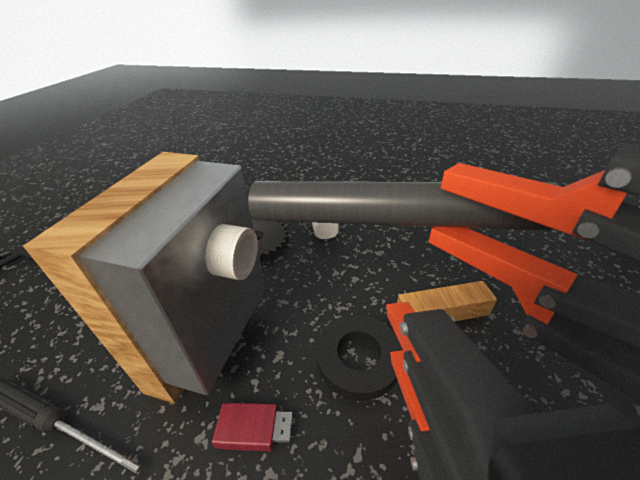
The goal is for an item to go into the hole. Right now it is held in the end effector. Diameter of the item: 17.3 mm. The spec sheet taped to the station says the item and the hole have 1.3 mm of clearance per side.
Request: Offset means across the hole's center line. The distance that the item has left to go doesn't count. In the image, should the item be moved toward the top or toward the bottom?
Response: Bottom

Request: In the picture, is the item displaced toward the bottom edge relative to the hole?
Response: No

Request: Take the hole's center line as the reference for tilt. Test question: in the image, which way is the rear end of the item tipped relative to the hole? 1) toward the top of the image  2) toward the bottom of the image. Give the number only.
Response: 1

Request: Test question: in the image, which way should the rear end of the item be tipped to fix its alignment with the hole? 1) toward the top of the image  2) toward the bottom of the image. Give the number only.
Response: 2

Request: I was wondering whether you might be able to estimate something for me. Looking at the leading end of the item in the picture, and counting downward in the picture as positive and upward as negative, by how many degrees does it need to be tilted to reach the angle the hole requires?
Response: -6°

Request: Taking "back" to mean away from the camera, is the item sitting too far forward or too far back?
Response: too far forward

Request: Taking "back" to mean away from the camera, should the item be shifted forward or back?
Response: back
